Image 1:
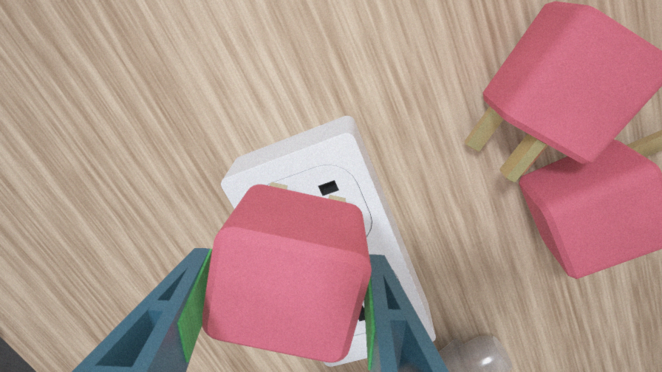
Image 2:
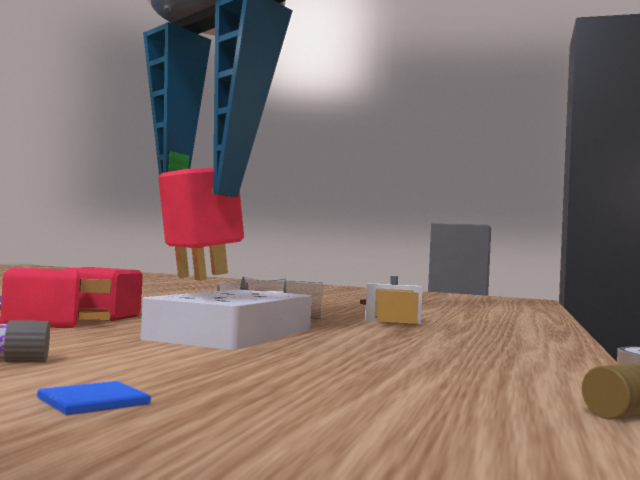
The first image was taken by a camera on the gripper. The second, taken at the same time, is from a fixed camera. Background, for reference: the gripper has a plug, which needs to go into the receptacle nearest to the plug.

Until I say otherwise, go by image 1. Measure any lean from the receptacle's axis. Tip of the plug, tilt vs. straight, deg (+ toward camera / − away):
-10°
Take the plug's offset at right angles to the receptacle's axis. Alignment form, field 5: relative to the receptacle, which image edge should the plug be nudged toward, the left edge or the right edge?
Right edge
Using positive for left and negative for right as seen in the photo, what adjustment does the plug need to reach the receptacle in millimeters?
-3.8 mm
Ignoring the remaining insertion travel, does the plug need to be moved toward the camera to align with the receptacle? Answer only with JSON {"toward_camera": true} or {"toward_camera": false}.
{"toward_camera": false}
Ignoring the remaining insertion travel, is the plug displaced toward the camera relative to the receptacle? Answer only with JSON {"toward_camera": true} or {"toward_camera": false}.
{"toward_camera": true}
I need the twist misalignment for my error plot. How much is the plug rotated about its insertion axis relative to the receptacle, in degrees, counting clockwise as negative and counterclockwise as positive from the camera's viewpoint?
-35°
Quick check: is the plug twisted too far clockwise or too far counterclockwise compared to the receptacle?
clockwise
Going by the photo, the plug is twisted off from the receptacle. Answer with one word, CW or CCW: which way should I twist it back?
CCW
